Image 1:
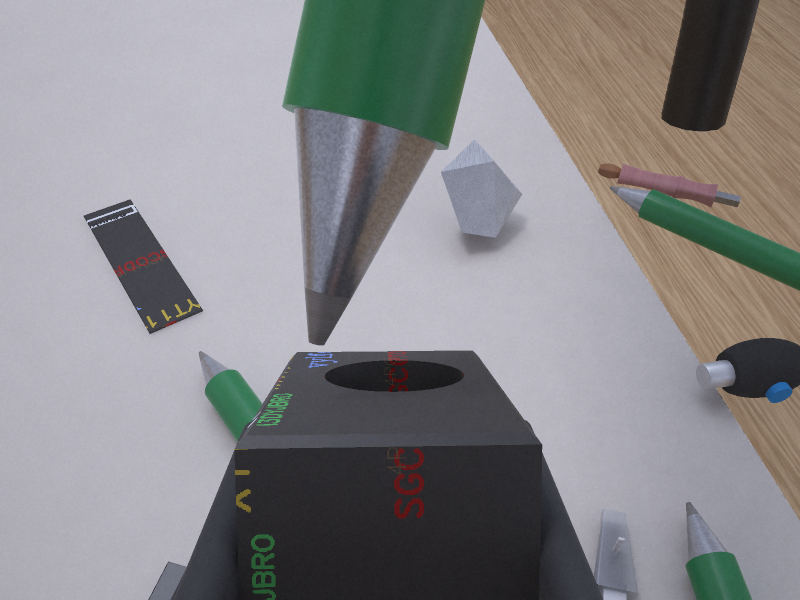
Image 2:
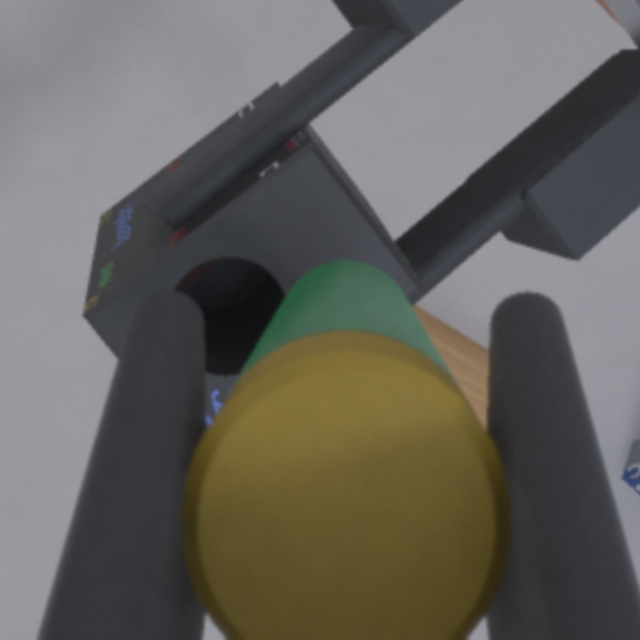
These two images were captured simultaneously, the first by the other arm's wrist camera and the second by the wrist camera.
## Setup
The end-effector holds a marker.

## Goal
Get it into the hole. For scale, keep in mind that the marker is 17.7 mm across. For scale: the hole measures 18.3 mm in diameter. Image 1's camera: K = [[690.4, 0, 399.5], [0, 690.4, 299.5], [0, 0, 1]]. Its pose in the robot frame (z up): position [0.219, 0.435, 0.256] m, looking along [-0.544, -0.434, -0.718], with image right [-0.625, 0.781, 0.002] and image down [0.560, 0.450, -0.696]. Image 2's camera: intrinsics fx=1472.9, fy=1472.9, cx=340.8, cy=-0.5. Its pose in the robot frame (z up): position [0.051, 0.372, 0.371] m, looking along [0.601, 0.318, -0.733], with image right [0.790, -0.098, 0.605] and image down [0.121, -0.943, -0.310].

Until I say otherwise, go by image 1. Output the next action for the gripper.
Tilt the marker's tail end 14° to the left and 2° away from the viewer, pivoting on its leading end. Move the marker 9 mm to the right and 14 mm away from the viewer. Then slide it straight in.
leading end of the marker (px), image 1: (316, 343)
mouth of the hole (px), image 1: (394, 374)
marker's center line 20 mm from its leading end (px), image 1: (358, 161)
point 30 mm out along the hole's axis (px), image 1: (392, 141)
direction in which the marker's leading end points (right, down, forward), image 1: [-0.24, 0.96, 0.13]
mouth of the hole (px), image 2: (228, 316)
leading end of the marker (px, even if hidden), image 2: (346, 314)
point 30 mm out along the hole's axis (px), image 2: (238, 383)
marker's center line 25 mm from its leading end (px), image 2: (346, 329)
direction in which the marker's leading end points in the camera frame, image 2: [0.00, 0.13, 0.99]
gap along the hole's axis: 7 mm
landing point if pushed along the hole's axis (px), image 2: (340, 301)
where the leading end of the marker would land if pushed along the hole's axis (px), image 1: (317, 405)
